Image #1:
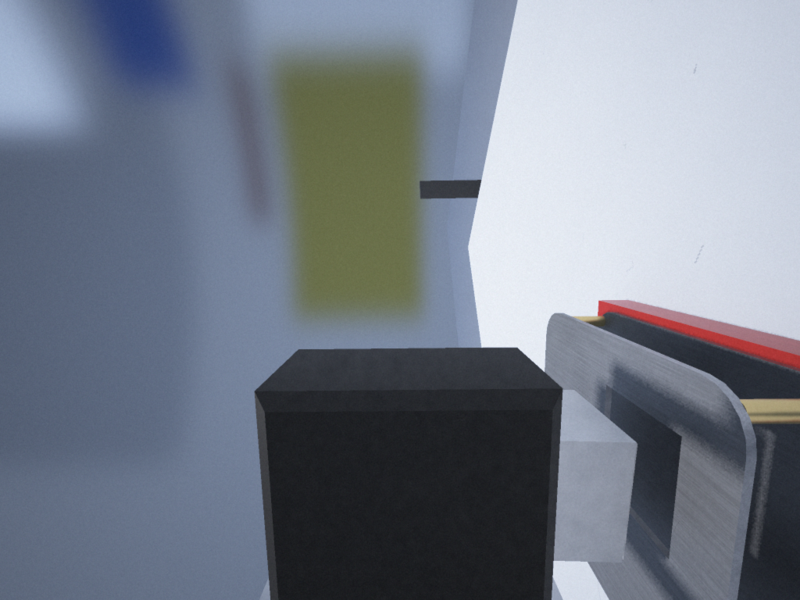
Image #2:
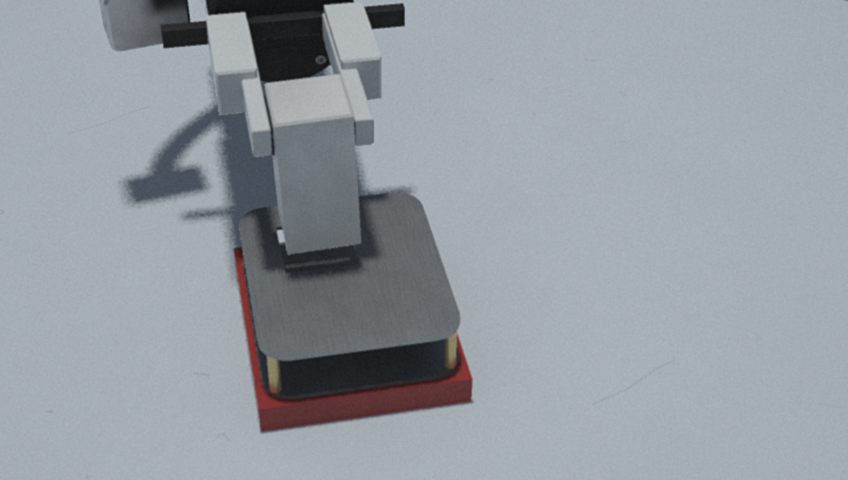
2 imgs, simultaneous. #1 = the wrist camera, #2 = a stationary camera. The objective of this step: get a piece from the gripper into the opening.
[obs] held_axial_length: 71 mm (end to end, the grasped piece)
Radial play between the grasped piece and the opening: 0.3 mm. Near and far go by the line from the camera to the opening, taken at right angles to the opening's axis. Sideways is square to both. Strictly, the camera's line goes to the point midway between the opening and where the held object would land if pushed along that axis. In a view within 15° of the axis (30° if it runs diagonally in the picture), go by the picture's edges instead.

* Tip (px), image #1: (598, 465)
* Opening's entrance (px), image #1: (633, 460)
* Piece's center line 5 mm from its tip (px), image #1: (581, 464)
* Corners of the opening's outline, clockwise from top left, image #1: (606, 384), (681, 436), (668, 559), (599, 477)
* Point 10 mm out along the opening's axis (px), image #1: (599, 460)
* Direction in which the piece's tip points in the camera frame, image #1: [1.00, 0.02, -0.01]
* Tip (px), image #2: (319, 227)
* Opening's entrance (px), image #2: (317, 245)
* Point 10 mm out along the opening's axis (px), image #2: (316, 228)
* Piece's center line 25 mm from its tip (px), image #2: (315, 184)
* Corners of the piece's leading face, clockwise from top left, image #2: (280, 211), (347, 202), (358, 244), (289, 254)
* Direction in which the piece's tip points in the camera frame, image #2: [0.01, 0.77, 0.64]
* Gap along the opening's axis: 10 mm
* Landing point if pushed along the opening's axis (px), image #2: (319, 244)
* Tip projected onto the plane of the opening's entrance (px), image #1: (633, 464)

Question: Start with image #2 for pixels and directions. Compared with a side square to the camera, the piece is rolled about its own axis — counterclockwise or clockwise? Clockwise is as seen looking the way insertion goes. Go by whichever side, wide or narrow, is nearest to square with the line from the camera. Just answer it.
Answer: Counterclockwise
